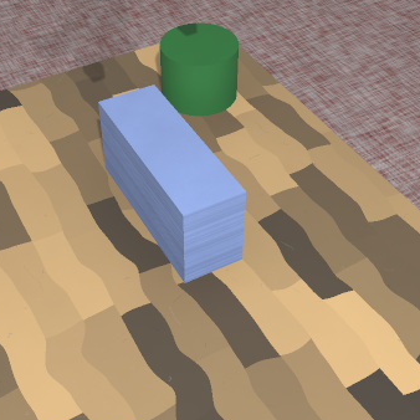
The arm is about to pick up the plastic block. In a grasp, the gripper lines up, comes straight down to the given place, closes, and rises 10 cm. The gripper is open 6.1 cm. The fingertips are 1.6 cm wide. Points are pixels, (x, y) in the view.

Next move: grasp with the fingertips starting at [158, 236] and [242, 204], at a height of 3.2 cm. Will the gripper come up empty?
No
